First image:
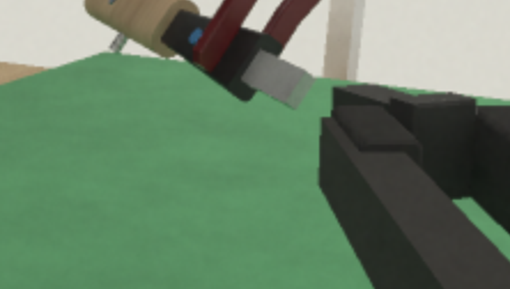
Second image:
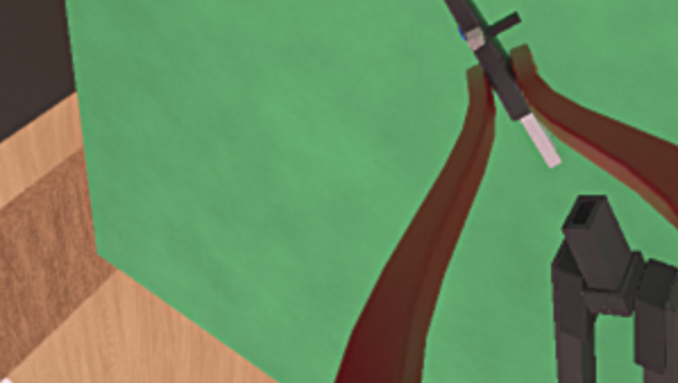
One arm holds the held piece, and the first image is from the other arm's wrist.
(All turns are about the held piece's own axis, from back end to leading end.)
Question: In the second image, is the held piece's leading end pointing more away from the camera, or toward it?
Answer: Away
